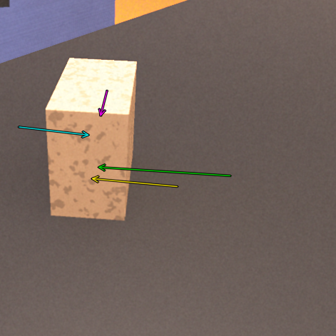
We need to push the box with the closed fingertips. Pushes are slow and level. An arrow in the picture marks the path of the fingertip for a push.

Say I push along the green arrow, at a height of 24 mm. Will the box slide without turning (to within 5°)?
No
